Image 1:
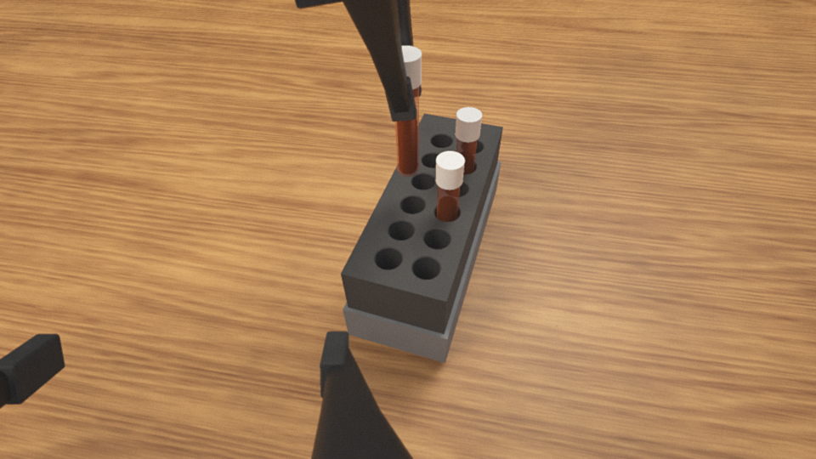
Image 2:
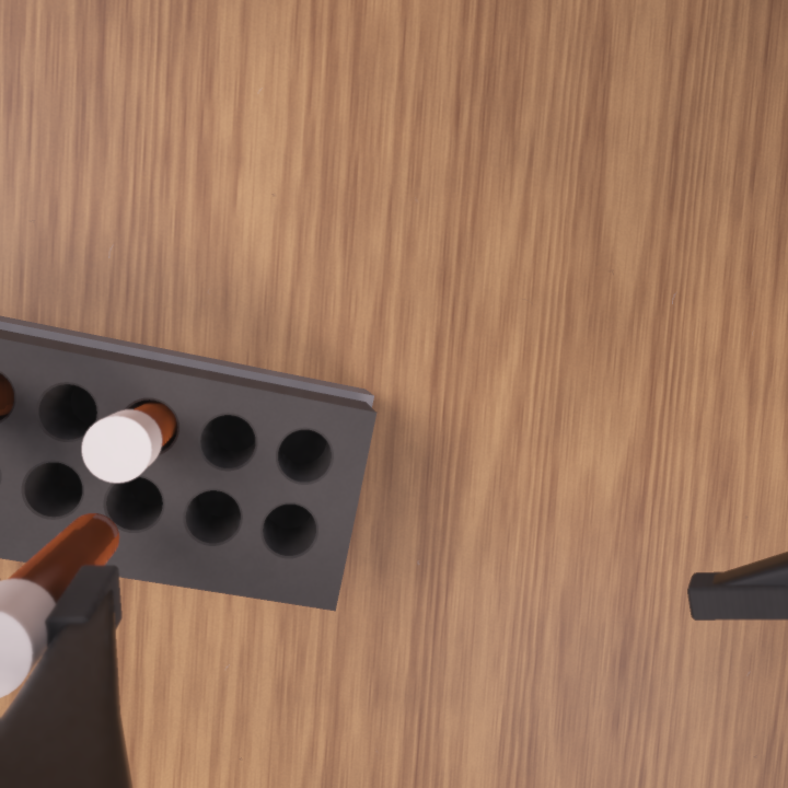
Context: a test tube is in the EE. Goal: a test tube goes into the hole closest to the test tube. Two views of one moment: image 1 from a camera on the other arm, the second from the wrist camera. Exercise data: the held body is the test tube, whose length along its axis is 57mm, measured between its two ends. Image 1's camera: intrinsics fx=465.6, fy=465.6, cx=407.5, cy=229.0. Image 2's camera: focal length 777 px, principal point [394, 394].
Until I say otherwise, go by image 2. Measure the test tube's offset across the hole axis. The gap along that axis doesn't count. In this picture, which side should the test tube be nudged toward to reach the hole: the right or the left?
It should be nudged toward the right.
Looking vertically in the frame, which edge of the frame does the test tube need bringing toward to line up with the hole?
The top edge
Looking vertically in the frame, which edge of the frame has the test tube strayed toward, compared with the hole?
The bottom edge
